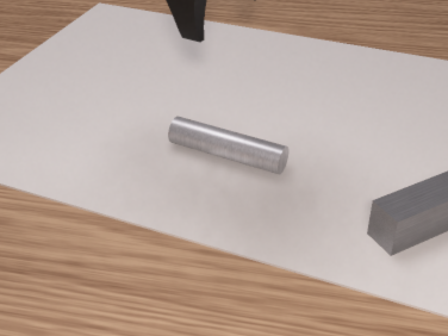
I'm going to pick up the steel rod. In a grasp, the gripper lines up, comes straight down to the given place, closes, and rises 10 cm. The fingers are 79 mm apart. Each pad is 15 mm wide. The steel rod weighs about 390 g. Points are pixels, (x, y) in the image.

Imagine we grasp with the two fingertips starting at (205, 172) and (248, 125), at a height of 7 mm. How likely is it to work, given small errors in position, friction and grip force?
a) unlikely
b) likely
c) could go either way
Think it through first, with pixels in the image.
Way in: clear.
The fingers overlap it by 17 mm from their tips.
Width at the pads: 25 mm
Once gripped, the pads press on it head-on.
Weight: about 390 g
Center of mass: (227, 144), 0 mm horizontally from the middle of where it's gripped
The pads can hold that.
Answer: b
